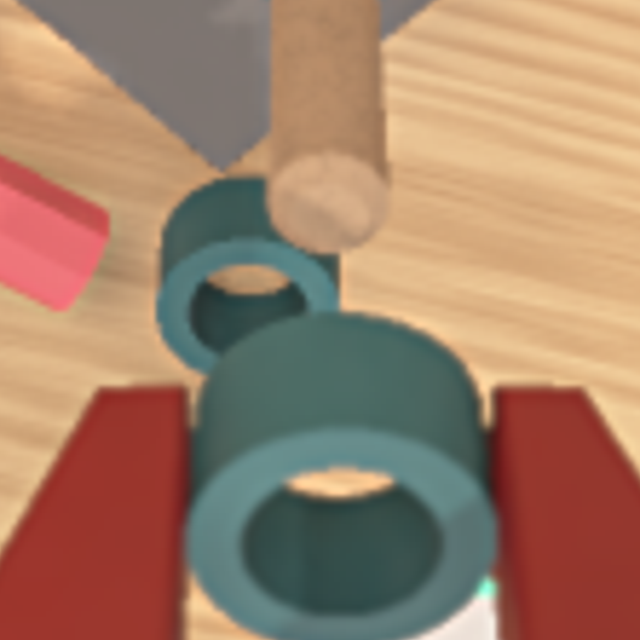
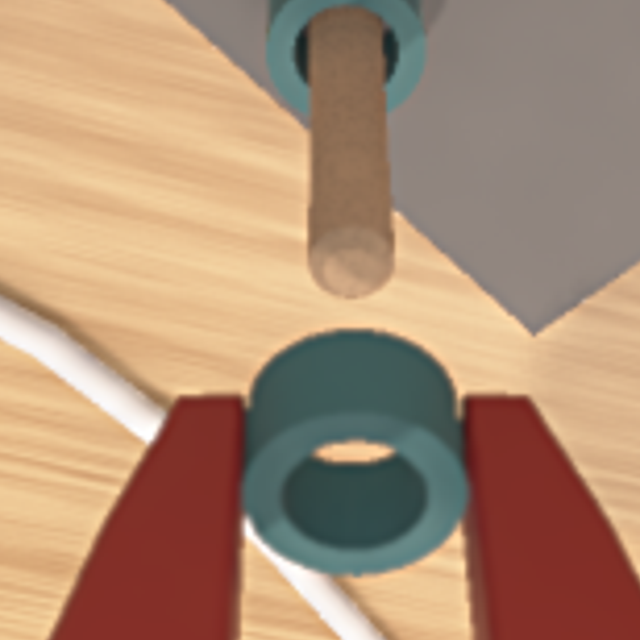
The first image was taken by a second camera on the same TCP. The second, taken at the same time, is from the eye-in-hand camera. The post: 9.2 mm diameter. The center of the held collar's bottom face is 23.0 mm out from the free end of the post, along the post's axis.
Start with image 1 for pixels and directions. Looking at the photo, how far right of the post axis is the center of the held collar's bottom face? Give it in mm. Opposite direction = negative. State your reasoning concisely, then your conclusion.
Leading end at (338, 423), post at (329, 216)
Gap along the axis ≈ 23.0 mm
Pushed straight on, it lands at (333, 224)
Its miss has a component of 4.1 px right
Scale that way ≈ 13.27 px/mm
Offset = 4.1 / 13.27 = 0.3 mm
So: 0.3
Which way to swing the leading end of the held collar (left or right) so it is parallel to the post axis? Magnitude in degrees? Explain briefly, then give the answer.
Leading end at (338, 423)
10 mm back along its center line: (341, 524)
If it were straight, that would be at (341, 524)
The difference has a component of 0.0 px left
At about 15.36 px/mm, that's 0.0 / 15.36 = 0.0 mm
Its back end leans asin(0.0 / 10) = 0° that way
So: 0°
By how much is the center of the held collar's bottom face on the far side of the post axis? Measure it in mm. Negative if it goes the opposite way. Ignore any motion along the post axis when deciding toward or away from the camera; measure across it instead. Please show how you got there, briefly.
Image 1: leading end at (338, 423), post at (329, 216)
Image 2: leading end at (352, 410), post at (352, 272)
Let g be the gap along the axis, d the offset away from image 1's camera, and s the offset to the right in image 1
s ≈ 0.3 mm
In image 1 it looks 14.0 mm out along the axis: 0.59 g + 0.81 d = 14.0
In image 2 it looks 12.9 mm out along the axis: 0.59 g - 0.81 d = 12.9
Solving: g = 22.8 mm, d = 0.7 mm
So: 0.7
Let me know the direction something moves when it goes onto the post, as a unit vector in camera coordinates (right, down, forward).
[0.00, -0.68, 0.73]
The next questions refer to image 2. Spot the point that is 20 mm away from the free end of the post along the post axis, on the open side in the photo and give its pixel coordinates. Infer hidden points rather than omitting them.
(355, 395)
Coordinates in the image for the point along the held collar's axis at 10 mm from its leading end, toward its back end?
(354, 482)
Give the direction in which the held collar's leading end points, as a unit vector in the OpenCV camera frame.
[0.00, -0.68, 0.73]
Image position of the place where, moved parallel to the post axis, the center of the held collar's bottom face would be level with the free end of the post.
(348, 266)
